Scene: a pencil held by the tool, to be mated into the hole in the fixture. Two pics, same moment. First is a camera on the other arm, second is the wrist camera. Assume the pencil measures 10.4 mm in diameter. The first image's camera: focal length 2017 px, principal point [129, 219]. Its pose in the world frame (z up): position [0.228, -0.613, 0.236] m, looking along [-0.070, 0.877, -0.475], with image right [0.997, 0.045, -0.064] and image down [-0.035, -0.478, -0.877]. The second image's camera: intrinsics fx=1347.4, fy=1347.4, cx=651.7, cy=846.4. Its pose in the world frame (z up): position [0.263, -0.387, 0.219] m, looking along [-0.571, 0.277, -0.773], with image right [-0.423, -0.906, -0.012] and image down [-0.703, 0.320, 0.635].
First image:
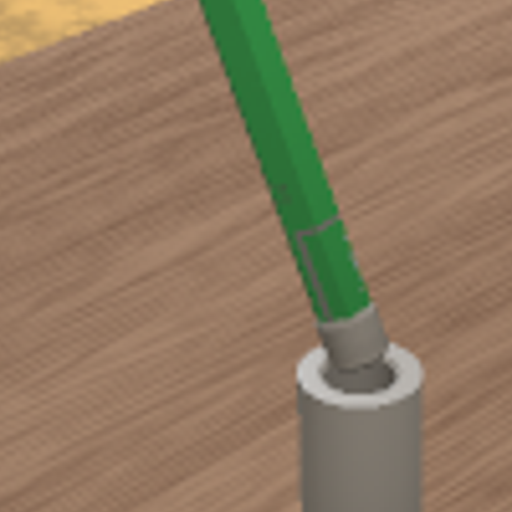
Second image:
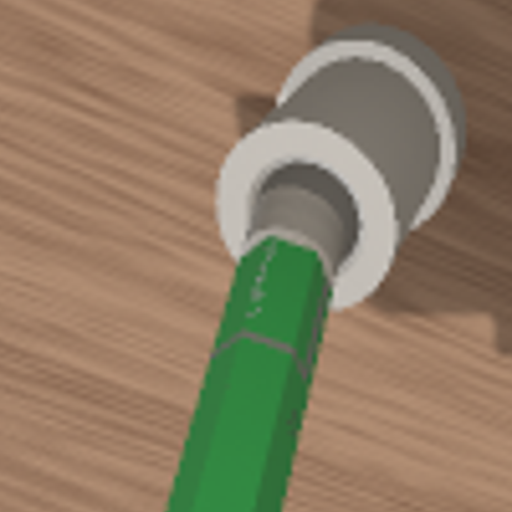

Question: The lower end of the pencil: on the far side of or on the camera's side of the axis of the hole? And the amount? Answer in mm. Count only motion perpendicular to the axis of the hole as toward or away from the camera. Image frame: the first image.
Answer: far side, 0.1 mm
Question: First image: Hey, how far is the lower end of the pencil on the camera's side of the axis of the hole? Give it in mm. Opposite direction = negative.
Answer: -0.1
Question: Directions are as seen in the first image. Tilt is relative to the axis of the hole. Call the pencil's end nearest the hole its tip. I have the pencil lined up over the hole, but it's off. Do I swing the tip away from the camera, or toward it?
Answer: Away from the camera.
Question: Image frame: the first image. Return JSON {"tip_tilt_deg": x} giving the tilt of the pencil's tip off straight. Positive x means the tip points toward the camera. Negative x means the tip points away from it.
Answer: {"tip_tilt_deg": 9}
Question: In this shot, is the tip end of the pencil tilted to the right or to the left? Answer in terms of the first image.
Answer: It's tilted to the right.
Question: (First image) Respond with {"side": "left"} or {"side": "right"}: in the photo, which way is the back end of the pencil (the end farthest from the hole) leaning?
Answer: {"side": "left"}
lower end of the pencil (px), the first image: [361, 358]
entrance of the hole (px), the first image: [359, 372]
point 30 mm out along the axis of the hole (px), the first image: [357, 212]
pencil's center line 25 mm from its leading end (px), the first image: [312, 223]
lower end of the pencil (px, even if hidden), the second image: [300, 223]
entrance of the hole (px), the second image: [306, 220]
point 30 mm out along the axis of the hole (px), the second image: [243, 303]
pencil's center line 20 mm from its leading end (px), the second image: [269, 340]
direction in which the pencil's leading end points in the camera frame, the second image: [0.03, -0.86, 0.51]
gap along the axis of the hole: 2.6 mm
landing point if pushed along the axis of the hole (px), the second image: [304, 217]
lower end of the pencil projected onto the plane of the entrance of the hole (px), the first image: [361, 371]
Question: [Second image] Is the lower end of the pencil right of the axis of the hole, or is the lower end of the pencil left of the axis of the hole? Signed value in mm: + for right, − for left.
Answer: -0.2
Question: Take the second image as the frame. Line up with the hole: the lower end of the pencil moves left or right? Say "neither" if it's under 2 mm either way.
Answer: neither
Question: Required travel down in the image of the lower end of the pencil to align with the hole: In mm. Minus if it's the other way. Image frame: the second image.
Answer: +0.3
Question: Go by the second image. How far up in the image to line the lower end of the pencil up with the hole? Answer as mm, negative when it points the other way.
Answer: -0.3
